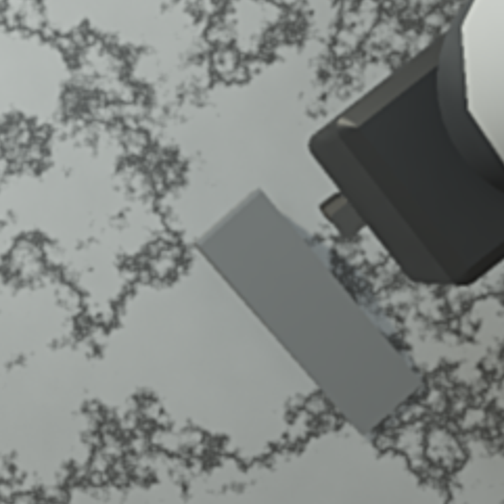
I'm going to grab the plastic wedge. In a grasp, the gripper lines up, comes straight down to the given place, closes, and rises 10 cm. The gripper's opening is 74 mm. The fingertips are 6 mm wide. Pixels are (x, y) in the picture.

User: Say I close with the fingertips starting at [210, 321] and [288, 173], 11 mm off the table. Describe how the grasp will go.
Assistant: It's held firmly, and lifts cleanly.
